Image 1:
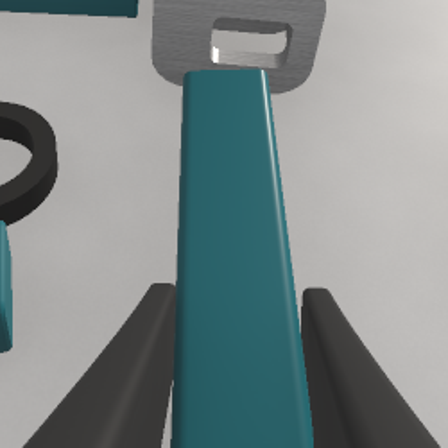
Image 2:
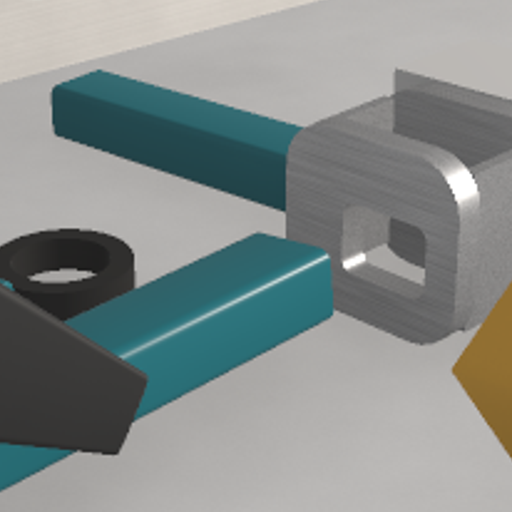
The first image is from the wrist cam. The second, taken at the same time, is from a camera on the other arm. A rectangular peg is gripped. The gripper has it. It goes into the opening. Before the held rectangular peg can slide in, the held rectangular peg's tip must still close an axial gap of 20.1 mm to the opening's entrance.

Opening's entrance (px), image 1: (250, 43)
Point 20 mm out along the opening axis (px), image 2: (318, 280)

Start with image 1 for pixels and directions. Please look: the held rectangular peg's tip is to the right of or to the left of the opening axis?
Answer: Left

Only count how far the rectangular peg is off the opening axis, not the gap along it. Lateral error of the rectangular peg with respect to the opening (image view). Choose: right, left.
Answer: Left
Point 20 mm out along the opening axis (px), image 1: (252, 90)
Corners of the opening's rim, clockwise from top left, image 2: (343, 199), (426, 230), (423, 303), (341, 270)
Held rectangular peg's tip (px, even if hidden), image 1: (225, 91)

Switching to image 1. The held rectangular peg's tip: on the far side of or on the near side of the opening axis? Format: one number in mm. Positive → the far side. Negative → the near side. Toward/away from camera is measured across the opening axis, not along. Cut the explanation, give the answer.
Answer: 0

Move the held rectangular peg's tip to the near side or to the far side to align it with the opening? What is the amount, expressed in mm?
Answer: 0 mm

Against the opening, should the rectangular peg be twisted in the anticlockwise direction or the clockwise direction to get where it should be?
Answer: clockwise

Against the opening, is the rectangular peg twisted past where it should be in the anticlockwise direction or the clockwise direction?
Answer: anticlockwise
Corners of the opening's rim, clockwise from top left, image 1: (213, 16), (294, 23), (285, 69), (208, 62)
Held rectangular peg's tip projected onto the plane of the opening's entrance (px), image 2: (357, 245)
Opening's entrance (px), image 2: (382, 250)
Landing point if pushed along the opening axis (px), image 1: (226, 43)
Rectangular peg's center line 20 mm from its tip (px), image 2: (229, 306)

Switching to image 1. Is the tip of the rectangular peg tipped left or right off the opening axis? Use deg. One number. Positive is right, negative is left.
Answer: -3

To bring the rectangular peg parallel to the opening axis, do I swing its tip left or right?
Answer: Right
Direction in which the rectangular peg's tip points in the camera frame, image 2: [0.77, -0.33, 0.54]
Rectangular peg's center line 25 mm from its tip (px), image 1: (228, 165)
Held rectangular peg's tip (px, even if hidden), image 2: (293, 274)
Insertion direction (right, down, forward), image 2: [0.80, -0.32, 0.51]

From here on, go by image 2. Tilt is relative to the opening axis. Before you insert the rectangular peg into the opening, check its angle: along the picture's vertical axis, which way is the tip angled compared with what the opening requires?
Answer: Up

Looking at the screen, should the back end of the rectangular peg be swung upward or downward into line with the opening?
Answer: upward
